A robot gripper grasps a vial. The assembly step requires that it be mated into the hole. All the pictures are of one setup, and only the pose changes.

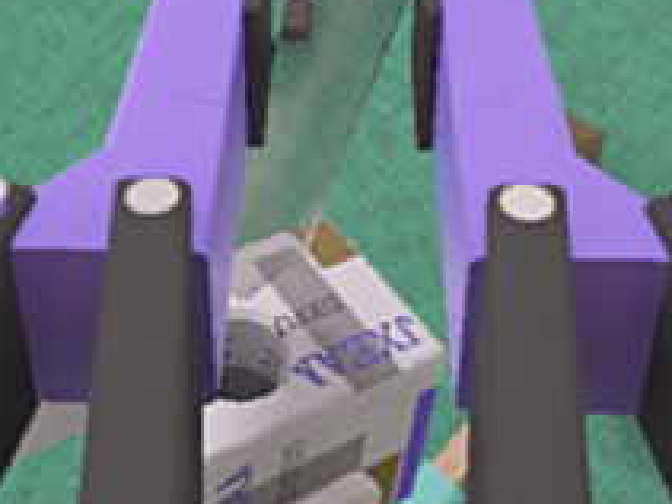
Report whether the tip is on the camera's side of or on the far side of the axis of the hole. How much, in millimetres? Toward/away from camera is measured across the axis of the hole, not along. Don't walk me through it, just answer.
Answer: Far side, 5.5 mm

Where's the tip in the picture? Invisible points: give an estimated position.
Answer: (239, 291)

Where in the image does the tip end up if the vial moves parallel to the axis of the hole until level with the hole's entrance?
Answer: (236, 324)

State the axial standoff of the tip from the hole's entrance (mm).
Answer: 6.9 mm

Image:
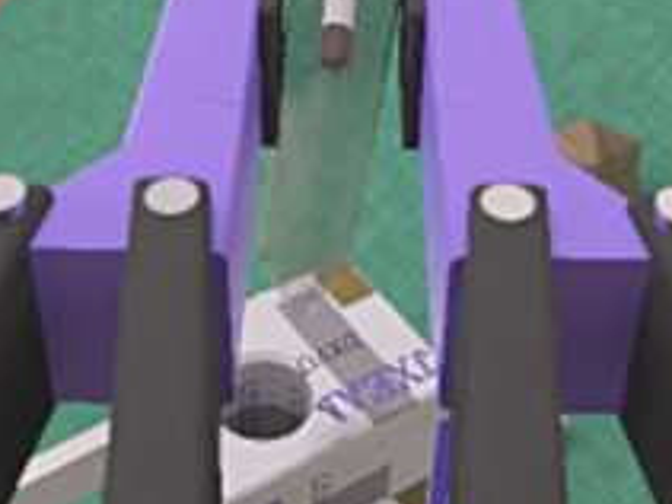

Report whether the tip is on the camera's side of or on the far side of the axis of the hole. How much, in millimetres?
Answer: Camera's side, 1.7 mm

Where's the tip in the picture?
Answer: (298, 310)

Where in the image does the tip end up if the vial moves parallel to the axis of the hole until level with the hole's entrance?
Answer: (295, 404)

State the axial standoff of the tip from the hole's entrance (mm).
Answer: 20.0 mm

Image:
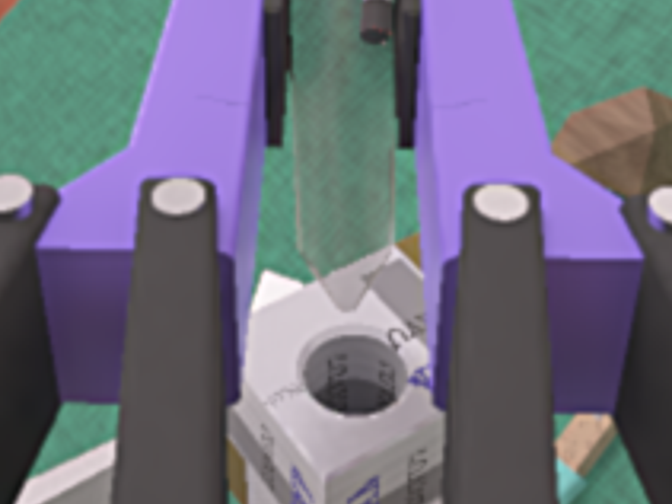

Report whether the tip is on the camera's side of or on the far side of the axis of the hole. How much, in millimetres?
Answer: Far side, 1.9 mm

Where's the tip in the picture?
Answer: (346, 303)

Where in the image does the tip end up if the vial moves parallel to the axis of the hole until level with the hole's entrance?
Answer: (345, 358)

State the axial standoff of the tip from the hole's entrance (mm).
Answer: 11.7 mm

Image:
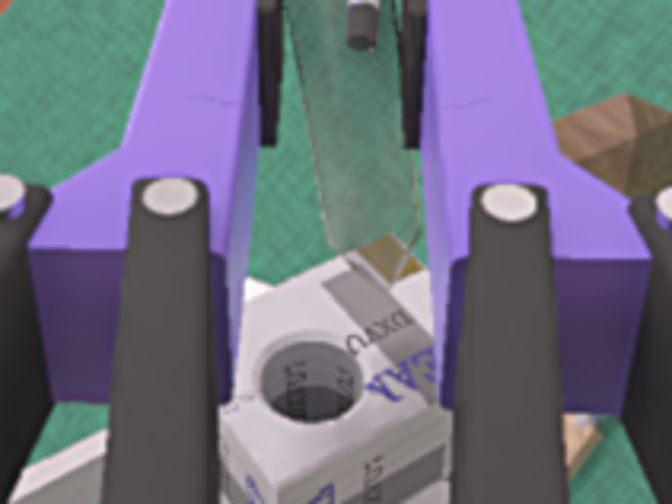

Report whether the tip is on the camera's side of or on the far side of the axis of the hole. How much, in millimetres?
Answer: Far side, 7.8 mm

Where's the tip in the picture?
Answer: (382, 284)

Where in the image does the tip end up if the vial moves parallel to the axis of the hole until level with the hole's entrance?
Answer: (379, 337)

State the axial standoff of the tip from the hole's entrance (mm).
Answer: 11.2 mm
